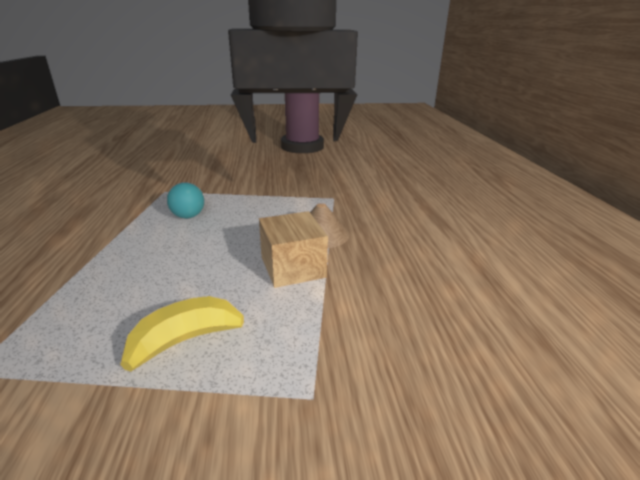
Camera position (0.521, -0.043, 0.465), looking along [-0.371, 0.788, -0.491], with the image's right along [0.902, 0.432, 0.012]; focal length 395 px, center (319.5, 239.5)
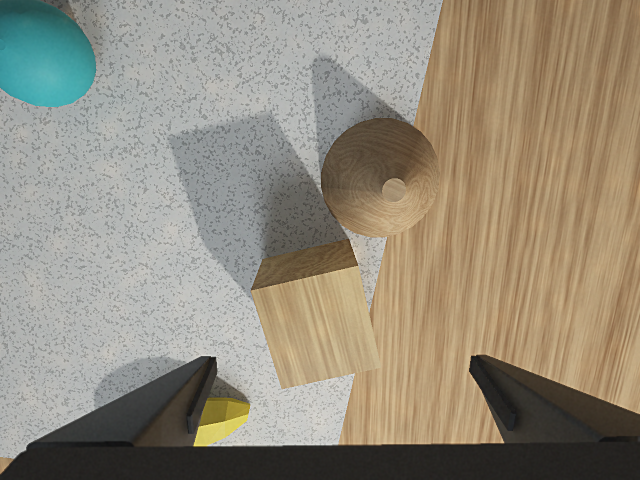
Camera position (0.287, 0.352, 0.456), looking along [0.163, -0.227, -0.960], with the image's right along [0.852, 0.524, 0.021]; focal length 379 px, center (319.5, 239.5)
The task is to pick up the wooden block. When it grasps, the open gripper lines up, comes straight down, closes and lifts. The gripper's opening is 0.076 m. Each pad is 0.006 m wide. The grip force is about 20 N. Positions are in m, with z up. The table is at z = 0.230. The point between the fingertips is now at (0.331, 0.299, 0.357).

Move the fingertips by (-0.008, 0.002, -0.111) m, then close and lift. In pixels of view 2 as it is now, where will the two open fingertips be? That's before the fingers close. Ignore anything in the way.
(252, 241) and (384, 241)

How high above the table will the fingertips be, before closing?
0.017 m

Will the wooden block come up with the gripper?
No

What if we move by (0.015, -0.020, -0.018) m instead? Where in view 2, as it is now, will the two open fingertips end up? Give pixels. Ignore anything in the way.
(240, 394) and (448, 392)
